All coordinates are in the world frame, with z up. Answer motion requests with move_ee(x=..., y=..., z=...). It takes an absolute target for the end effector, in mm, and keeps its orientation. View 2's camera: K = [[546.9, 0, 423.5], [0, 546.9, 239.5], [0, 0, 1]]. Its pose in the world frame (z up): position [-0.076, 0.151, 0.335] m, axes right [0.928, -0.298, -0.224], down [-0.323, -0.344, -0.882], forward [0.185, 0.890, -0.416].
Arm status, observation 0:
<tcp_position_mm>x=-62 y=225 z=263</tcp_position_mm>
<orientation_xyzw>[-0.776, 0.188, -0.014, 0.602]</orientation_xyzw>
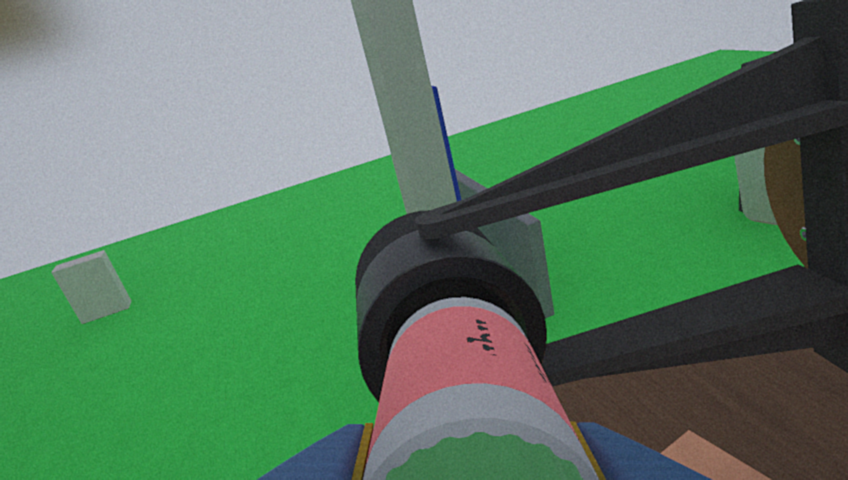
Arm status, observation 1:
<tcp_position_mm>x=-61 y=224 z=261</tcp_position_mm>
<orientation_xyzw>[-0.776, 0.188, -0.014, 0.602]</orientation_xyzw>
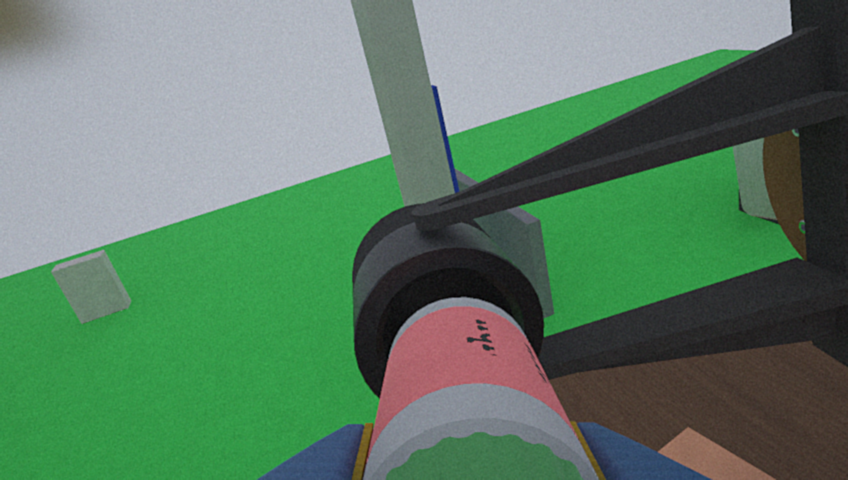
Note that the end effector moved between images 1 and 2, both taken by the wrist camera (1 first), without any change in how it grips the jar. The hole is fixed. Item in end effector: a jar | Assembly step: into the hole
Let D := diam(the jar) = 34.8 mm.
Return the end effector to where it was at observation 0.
move_ee(x=-62, y=225, z=263)
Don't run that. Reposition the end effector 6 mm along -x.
move_ee(x=-67, y=224, z=261)
